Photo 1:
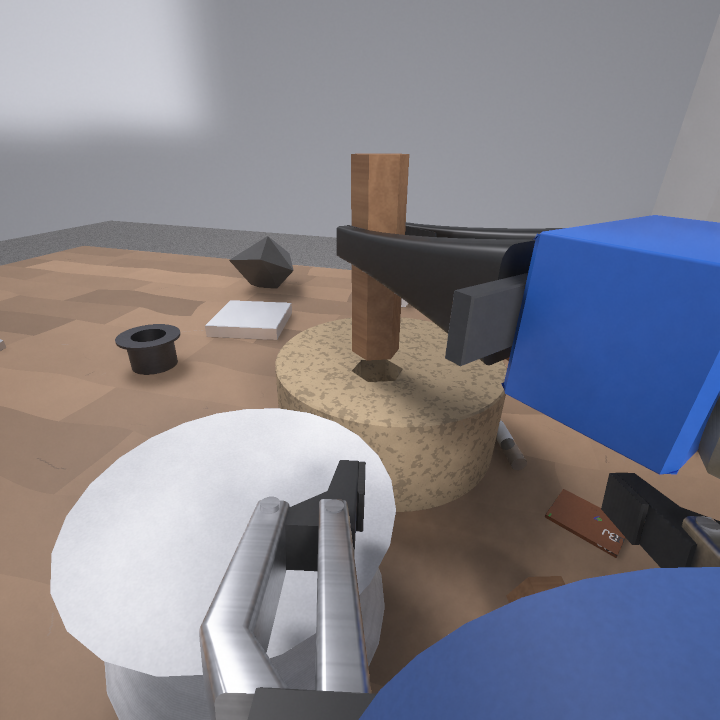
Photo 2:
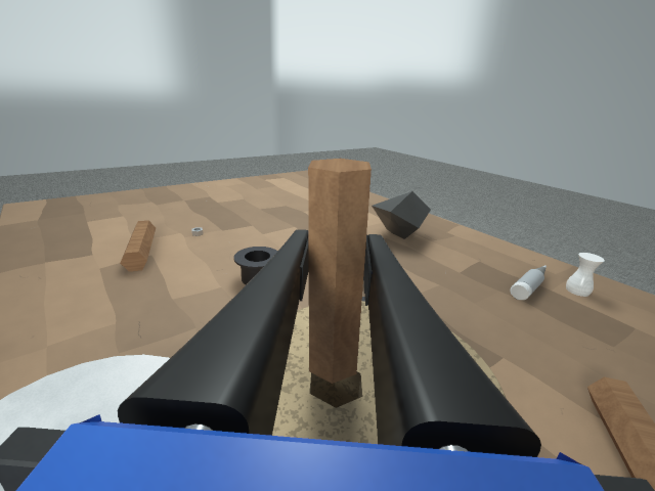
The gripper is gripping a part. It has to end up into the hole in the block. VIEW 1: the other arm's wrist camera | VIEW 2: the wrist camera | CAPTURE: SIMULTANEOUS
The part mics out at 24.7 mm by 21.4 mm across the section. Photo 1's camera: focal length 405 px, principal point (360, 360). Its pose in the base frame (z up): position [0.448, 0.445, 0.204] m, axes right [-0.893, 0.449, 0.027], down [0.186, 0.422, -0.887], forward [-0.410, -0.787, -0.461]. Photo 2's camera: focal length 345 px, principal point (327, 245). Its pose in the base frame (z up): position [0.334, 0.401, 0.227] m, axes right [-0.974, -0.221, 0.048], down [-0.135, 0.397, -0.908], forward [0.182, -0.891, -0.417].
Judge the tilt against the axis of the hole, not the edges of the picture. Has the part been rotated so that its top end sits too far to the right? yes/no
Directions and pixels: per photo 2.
no
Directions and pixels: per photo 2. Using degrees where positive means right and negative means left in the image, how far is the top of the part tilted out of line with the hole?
-2°
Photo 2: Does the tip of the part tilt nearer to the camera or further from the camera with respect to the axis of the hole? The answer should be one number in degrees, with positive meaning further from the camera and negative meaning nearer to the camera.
0
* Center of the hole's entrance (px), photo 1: (377, 369)
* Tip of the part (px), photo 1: (375, 350)
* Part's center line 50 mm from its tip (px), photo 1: (377, 254)
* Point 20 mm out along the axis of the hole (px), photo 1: (379, 336)
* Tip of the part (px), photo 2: (333, 362)
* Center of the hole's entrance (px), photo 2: (336, 383)
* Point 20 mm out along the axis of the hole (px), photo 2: (338, 350)
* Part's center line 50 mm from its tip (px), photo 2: (336, 268)
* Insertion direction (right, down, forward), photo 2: [-0.05, 0.91, 0.42]
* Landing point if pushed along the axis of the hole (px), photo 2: (331, 382)
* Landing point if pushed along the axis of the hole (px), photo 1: (374, 370)
